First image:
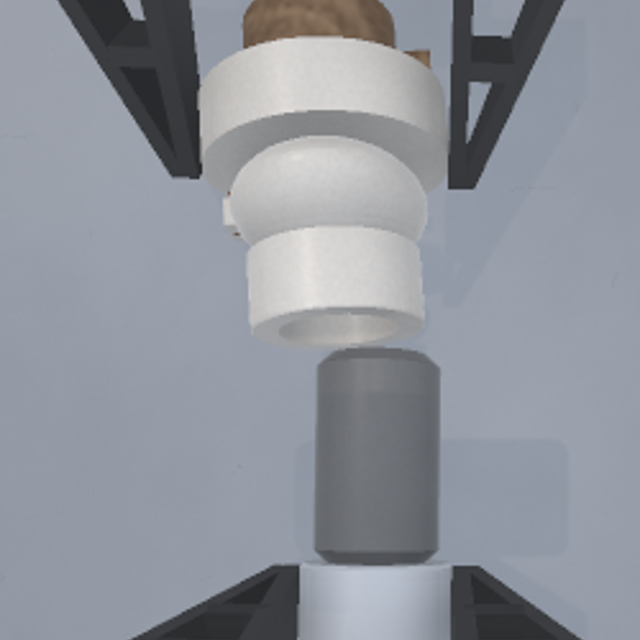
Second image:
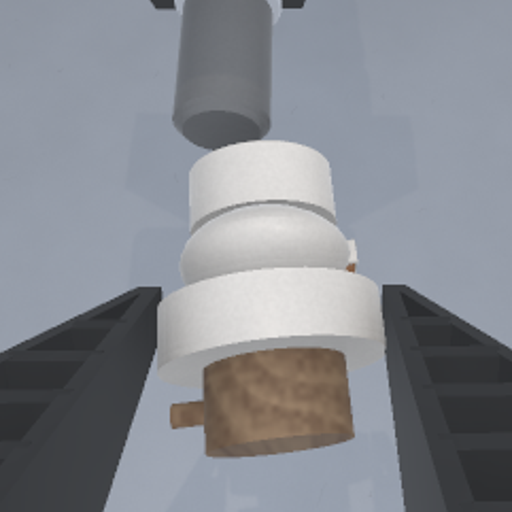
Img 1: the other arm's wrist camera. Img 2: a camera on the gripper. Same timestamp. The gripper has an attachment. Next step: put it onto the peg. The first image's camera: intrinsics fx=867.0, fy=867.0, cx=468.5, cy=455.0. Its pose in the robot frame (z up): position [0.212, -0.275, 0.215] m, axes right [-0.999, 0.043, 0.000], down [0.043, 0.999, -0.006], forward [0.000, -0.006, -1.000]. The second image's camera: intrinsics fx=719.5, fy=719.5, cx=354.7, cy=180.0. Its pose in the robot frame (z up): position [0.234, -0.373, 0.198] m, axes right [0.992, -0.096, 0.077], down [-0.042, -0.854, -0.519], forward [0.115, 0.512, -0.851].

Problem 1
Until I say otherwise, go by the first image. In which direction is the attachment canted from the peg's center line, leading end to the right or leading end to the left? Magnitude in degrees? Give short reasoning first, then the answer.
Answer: Leading end at (339, 330)
50 mm back along its center line: (320, 39)
If it were straight, that would be at (344, 32)
The difference has a component of 24.8 px to the left
At about 6.07 px/mm, that's 24.8 / 6.07 = 4.1 mm
Its back end leans asin(4.1 / 50) = 5° that way, so its leading end points to the right
Answer: Right, 5°
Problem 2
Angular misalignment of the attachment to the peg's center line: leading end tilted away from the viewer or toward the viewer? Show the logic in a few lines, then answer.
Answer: Leading end at (339, 330)
50 mm back along its center line: (320, 39)
If it were straight, that would be at (344, 32)
The difference has a component of 7.9 px away from the viewer
At about 3.22 px/mm, that's 7.9 / 3.22 = 2.5 mm
Its back end leans asin(2.5 / 50) = 3° that way, so its leading end points toward the viewer
Answer: Toward
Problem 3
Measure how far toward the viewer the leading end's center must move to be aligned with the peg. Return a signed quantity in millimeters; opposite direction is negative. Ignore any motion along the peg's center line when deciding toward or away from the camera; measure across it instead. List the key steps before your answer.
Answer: The first image: leading end at (339, 330), peg at (379, 356)
The second image: leading end at (260, 173), peg at (221, 131)
Let g be the gap along the axis, d the offset away from the first image's camera, and s the offset to the right in the first image
s ≈ -6.4 mm
In the first image it looks 4.0 mm out along the axis: 0.99 g - 0.17 d = 4.0
In the second image it looks 7.9 mm out along the axis: 0.85 g + 0.51 d + 0.13 s = 7.9
Solving: g = 5.4 mm, d = 8.1 mm
Answer: +8.1
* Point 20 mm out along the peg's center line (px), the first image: (381, 228)
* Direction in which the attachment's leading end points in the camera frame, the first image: [0.08, 0.99, -0.10]
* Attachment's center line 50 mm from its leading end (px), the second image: (280, 435)
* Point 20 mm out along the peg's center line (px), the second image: (216, 225)
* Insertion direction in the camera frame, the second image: [-0.04, -0.88, 0.47]
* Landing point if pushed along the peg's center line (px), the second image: (260, 150)
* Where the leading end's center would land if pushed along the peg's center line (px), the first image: (338, 363)
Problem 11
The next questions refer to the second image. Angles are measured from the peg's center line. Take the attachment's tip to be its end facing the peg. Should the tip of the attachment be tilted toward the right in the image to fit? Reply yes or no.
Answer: yes
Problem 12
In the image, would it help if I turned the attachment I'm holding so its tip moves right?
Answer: Yes
